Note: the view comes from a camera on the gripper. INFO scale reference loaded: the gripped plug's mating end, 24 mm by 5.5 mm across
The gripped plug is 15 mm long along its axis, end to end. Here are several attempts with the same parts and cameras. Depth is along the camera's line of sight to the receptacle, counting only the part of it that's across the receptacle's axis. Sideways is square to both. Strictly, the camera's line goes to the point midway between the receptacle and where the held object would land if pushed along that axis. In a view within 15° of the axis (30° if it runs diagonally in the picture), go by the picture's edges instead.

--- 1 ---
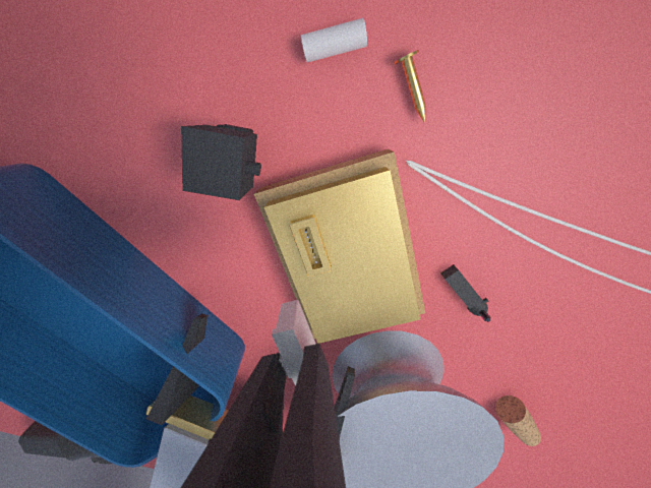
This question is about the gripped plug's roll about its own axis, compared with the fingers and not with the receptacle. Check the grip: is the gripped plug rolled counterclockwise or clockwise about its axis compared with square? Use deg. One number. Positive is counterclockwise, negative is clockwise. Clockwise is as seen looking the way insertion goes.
0

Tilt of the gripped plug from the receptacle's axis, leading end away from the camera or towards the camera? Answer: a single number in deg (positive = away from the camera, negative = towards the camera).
0

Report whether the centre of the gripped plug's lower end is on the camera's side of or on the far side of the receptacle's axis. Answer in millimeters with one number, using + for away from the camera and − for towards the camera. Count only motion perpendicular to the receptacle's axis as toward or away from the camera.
0.0

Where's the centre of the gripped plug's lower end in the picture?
[302, 331]

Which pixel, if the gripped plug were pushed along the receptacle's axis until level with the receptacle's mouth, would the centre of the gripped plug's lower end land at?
[311, 248]

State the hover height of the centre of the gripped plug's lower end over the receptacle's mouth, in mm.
63.0 mm

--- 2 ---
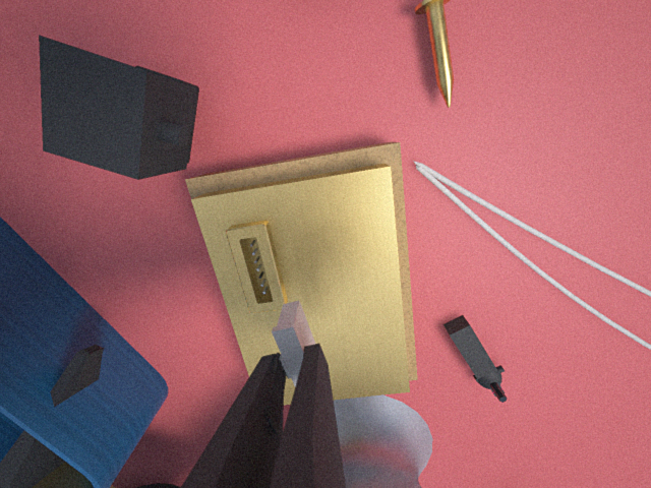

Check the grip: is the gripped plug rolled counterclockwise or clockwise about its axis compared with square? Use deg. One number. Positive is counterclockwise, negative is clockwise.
0

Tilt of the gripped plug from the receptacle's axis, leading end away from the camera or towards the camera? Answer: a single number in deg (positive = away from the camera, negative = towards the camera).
0

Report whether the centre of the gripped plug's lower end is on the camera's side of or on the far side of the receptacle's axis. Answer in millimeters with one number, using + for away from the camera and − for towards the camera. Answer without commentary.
10.2

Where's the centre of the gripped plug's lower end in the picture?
[303, 333]

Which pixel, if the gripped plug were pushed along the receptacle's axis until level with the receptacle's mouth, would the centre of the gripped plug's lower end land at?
[306, 314]

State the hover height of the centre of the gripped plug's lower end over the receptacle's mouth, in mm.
10.6 mm

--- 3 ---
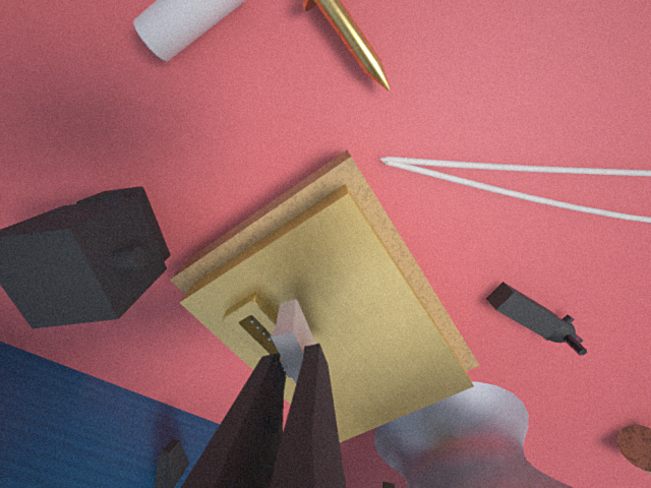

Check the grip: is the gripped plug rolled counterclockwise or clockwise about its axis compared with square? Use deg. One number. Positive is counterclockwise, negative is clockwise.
0

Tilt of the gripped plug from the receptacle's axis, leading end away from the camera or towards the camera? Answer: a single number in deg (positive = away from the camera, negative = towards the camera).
-2

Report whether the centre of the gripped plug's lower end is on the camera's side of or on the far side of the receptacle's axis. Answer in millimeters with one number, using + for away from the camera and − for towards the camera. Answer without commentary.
-8.0

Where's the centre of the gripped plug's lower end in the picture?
[300, 329]

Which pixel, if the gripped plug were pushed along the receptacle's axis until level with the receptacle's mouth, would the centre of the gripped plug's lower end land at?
[301, 327]

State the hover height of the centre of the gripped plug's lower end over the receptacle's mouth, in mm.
0.6 mm

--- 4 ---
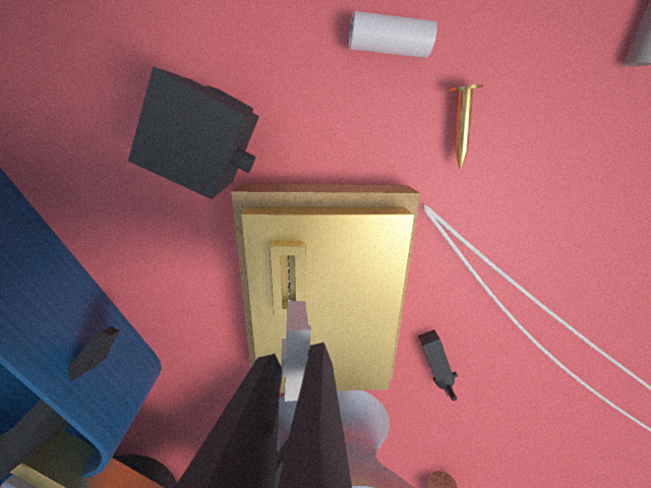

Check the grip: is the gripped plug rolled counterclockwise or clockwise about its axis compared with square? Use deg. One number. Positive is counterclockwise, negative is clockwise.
-22

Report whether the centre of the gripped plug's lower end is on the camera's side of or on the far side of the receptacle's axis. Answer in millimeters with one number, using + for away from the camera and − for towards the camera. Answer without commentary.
2.7

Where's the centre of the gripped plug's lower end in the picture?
[294, 331]

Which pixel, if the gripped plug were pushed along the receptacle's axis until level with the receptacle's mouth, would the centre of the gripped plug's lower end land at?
[297, 290]

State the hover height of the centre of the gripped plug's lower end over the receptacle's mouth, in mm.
24.7 mm

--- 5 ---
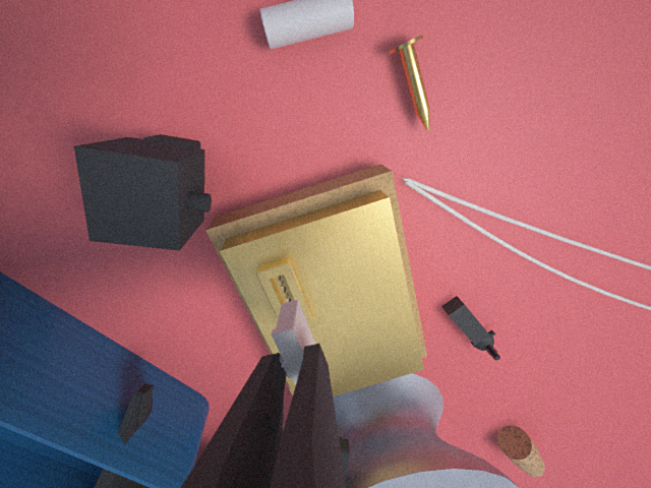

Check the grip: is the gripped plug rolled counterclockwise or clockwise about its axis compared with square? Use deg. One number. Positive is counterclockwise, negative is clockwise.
0

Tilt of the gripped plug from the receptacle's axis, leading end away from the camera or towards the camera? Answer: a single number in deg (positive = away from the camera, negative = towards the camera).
1

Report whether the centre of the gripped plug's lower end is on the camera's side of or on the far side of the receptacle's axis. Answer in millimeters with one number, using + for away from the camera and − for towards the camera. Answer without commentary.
-3.7

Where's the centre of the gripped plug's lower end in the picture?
[302, 331]

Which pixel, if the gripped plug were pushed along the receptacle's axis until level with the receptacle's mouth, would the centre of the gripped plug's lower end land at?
[300, 293]

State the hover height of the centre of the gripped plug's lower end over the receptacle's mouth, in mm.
21.0 mm

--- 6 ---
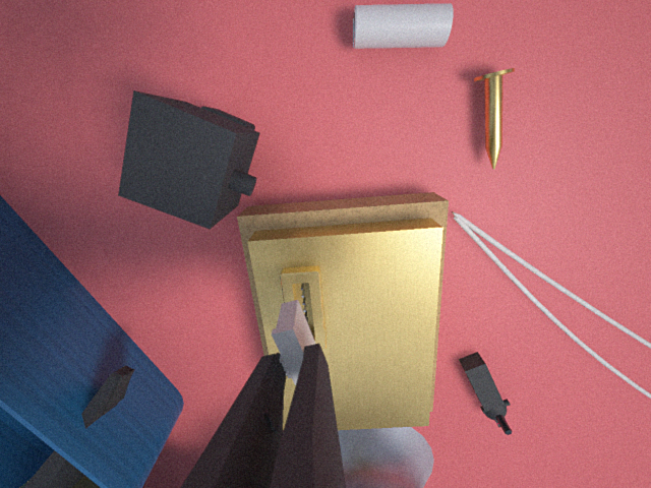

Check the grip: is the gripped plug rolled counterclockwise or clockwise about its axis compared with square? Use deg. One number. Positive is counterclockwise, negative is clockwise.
0

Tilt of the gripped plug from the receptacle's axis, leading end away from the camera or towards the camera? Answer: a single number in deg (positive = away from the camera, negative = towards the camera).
-2

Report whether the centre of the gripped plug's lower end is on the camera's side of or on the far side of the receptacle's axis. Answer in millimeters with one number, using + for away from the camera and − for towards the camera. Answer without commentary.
0.0

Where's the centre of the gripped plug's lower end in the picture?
[302, 331]

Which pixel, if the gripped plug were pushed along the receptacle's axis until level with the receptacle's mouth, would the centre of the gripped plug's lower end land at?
[304, 313]

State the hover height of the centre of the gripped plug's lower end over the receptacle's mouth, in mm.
9.5 mm

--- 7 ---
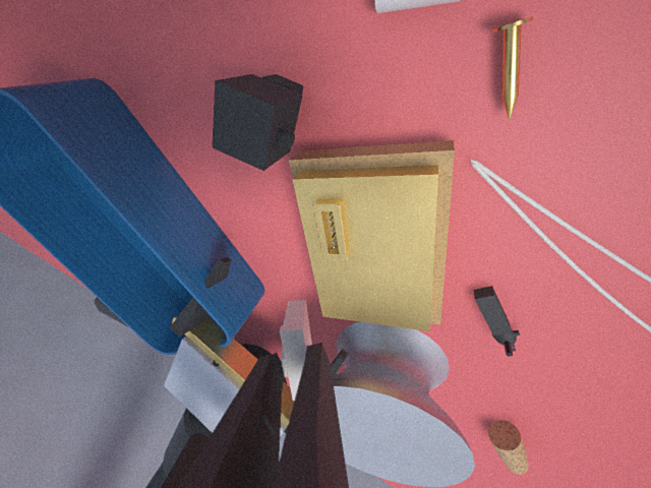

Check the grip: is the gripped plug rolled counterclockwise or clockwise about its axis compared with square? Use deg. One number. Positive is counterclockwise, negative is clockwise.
-12

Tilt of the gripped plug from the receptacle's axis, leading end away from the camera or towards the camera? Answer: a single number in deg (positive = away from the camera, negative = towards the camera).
18

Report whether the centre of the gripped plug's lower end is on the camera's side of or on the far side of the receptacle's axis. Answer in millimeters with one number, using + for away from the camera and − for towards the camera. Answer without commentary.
-4.6

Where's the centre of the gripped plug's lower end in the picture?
[301, 331]

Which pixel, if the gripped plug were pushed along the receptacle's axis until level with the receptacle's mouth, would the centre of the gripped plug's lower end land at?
[348, 234]

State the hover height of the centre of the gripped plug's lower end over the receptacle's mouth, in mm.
59.4 mm

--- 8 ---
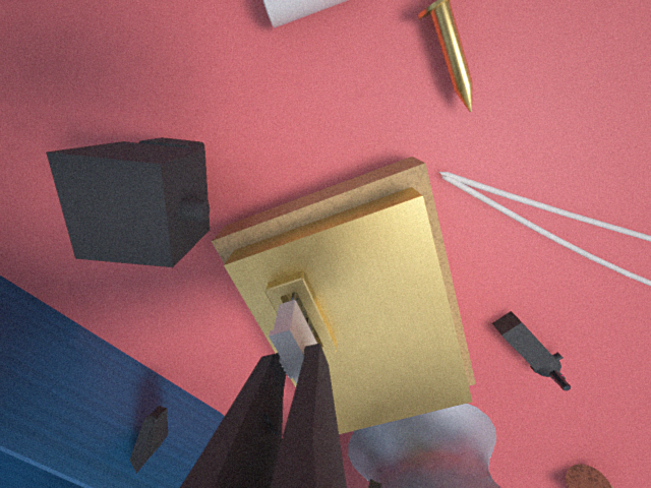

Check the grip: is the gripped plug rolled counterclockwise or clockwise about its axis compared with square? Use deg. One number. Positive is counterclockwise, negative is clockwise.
4

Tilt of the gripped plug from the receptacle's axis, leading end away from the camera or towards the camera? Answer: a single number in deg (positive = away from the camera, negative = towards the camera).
0

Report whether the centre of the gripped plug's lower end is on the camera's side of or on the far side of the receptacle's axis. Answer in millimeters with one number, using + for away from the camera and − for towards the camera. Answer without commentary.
0.0

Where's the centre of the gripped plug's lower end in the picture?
[302, 330]

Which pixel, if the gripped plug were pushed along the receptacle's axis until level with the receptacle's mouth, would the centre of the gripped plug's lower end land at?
[302, 322]

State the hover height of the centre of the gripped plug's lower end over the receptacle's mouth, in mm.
3.9 mm
